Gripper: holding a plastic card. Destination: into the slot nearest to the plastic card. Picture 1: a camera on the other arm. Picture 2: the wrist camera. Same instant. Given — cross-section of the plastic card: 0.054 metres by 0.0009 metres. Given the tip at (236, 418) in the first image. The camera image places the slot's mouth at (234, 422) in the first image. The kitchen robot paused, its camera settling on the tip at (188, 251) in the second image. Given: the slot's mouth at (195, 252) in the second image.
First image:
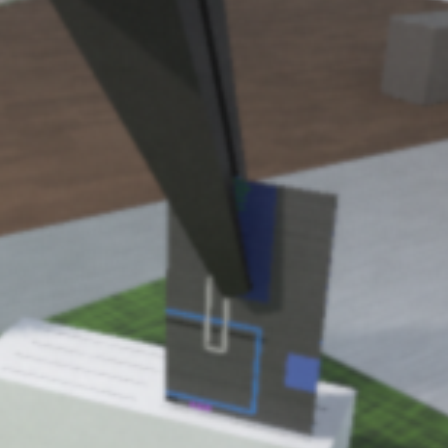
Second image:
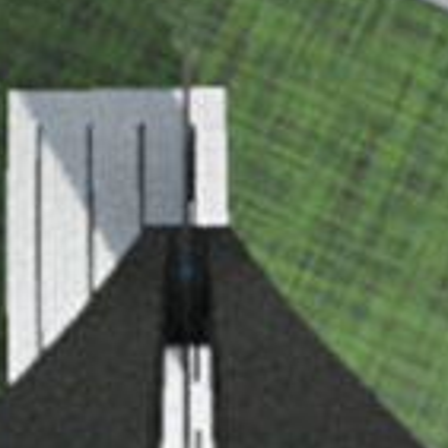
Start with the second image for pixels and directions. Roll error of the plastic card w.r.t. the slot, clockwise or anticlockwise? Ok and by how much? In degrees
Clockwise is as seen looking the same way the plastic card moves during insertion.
clockwise, 1 degree

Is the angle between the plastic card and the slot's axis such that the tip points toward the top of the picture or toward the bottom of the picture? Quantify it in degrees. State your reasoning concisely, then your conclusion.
Tip at (188, 251)
50 mm back along its center line: (187, 244)
If it were straight, that would be at (189, 242)
The difference has a component of 2.4 px toward the bottom of the picture
At about 6.47 px/mm, that's 2.4 / 6.47 = 0.4 mm
Its back end leans asin(0.4 / 50) = 0° that way
=> 0 degrees

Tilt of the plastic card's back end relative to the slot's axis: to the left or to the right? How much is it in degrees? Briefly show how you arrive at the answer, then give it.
Tip at (188, 251)
50 mm back along its center line: (187, 244)
If it were straight, that would be at (189, 242)
The difference has a component of 1.3 px to the left
At about 6.54 px/mm, that's 1.3 / 6.54 = 0.2 mm
Its back end leans asin(0.2 / 50) = 0° that way
=> 0 degrees
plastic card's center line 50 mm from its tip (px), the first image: (244, 287)
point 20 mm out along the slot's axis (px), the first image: (237, 373)
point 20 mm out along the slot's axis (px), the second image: (195, 249)
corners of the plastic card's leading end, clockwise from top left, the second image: (186, 127), (191, 127), (191, 375), (186, 375)
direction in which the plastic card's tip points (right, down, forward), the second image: [0.00, 0.17, 0.99]
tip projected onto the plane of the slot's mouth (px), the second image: (188, 251)
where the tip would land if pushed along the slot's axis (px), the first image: (236, 421)
